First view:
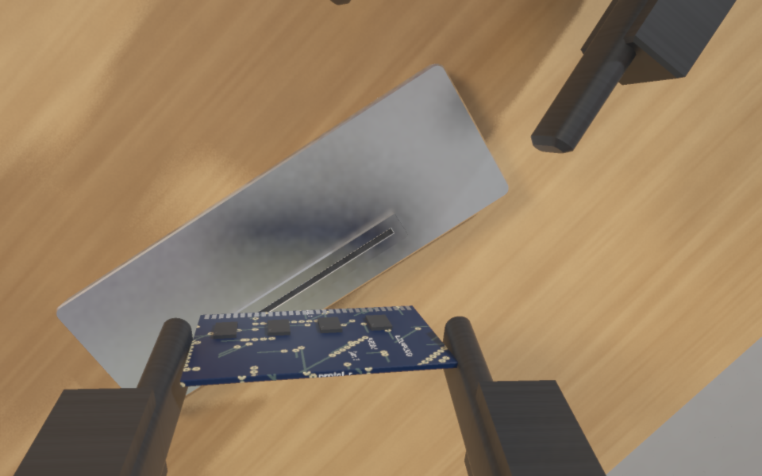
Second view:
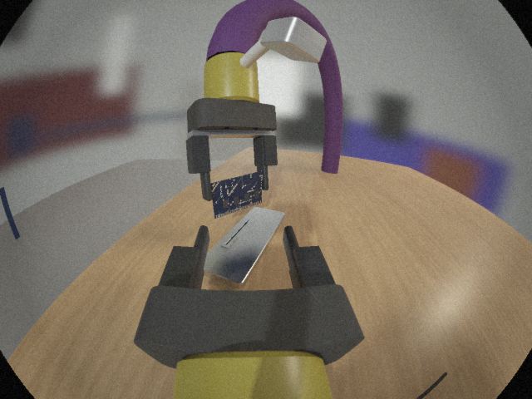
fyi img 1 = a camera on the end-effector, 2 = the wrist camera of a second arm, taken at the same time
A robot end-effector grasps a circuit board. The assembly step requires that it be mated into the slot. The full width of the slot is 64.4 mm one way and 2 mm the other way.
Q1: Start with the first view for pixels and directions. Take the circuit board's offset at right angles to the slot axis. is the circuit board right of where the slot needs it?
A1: no

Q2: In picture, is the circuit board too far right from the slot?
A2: No

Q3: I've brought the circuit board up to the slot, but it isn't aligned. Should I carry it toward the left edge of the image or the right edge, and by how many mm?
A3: The right edge, 2 mm

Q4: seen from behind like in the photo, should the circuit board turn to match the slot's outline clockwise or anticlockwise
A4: anticlockwise

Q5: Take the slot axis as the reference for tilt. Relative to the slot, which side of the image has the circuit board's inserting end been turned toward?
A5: Left

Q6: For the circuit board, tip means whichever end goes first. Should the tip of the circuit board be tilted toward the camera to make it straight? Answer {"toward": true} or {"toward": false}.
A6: {"toward": true}

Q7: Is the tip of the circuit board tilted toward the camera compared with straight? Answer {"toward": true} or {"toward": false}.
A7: {"toward": false}

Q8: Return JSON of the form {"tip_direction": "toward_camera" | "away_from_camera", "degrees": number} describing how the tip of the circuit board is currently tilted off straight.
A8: {"tip_direction": "away_from_camera", "degrees": 4}
